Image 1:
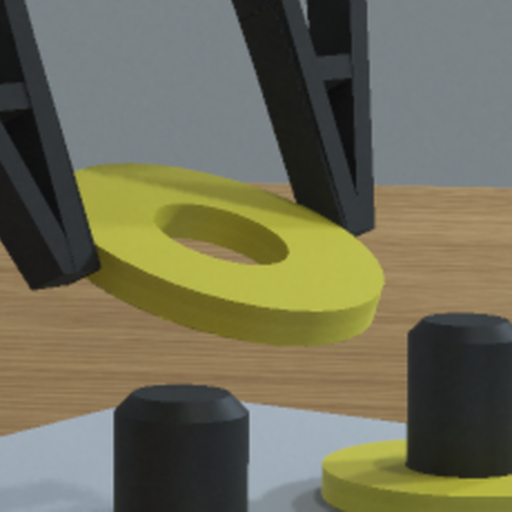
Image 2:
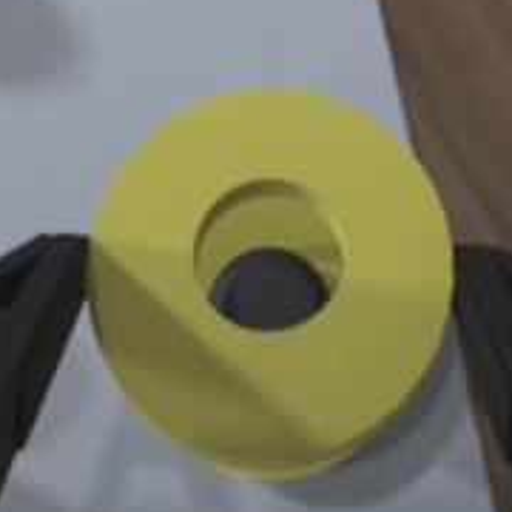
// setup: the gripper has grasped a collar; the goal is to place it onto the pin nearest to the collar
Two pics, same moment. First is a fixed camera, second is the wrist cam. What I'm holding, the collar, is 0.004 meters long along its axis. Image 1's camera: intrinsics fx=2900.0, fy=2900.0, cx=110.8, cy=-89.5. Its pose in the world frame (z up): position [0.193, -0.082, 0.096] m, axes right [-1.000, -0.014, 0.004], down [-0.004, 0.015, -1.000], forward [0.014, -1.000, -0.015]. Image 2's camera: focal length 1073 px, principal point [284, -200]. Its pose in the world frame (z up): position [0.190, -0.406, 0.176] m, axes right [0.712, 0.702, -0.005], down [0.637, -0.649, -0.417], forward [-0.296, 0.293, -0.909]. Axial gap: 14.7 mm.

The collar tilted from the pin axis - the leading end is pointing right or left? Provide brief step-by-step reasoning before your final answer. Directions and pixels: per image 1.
Leading end at [210, 269]
10 mm back along its center line: [234, 187]
If it were straight, that would be at [211, 179]
The difference has a component of 23.1 px right
At about 8.97 px/mm, that's 23.1 / 8.97 = 2.6 mm
Its tail end leans asin(2.6 / 10) = 15° that way, so its leading end points left
=> left

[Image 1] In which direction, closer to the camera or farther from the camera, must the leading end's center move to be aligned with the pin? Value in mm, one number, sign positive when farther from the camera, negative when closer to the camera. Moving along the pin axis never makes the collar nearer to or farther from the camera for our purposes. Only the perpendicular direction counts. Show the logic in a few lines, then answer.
Leading end at [210, 269], pin at [181, 393]
Gap along the axis ≈ 14.7 mm
Pushed straight on, it lands at [210, 399]
Its miss has a component of 6.1 px closer to the camera
Scale that way ≈ 1.62 px/mm
Offset = 6.1 / 1.62 = 3.8 mm
=> +3.8

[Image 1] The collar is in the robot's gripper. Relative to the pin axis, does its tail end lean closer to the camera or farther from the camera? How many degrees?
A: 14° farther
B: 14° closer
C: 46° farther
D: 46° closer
B
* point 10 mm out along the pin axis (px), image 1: [181, 305]
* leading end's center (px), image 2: [270, 268]
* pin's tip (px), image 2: [268, 317]
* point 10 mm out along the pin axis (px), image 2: [266, 318]
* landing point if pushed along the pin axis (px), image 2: [272, 270]
